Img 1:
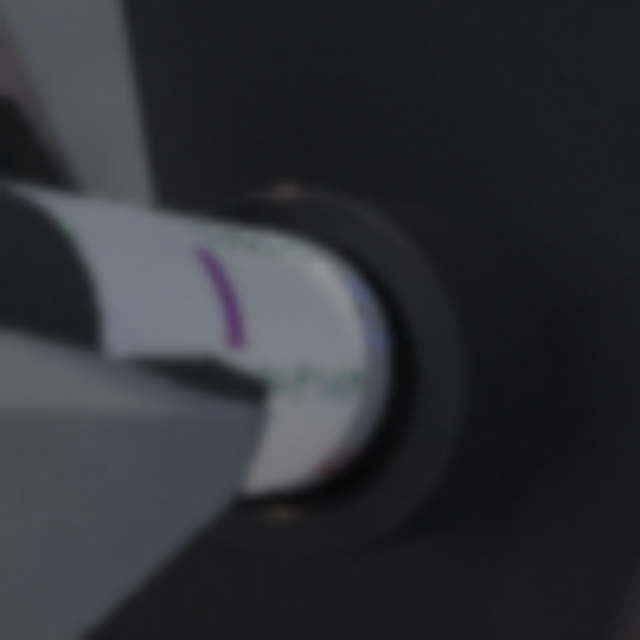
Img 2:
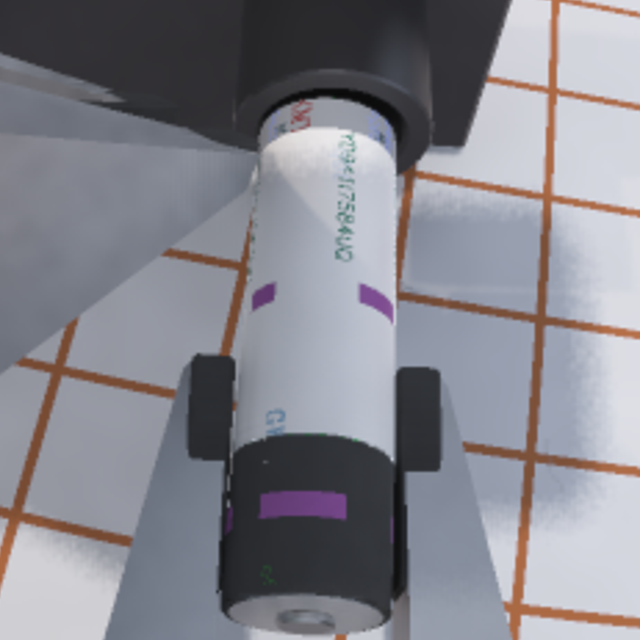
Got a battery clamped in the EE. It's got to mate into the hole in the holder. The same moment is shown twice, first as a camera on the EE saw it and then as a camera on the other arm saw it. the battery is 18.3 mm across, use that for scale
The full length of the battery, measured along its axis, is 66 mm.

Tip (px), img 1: (270, 363)
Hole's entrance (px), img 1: (283, 376)
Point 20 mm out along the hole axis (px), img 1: (173, 380)
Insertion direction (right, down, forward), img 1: [0.37, 0.03, 0.93]
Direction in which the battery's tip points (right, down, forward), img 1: [0.38, 0.06, 0.92]
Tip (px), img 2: (327, 139)
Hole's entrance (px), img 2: (332, 135)
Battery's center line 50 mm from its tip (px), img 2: (311, 489)
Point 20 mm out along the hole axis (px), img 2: (330, 262)
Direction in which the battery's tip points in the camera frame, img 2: [0.05, -0.76, 0.64]
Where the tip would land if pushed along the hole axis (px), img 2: (327, 131)
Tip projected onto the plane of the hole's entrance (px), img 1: (277, 363)
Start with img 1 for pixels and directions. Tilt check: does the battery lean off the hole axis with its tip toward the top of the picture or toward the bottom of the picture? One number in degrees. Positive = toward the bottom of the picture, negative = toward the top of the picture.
2
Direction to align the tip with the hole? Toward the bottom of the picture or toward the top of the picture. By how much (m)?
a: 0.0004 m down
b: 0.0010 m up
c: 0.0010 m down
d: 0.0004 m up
c
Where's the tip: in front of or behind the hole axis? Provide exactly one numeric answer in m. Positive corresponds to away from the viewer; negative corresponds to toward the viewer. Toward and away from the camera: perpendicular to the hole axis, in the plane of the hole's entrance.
0.0004
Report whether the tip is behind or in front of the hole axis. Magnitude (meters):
Behind, 0.0004 m
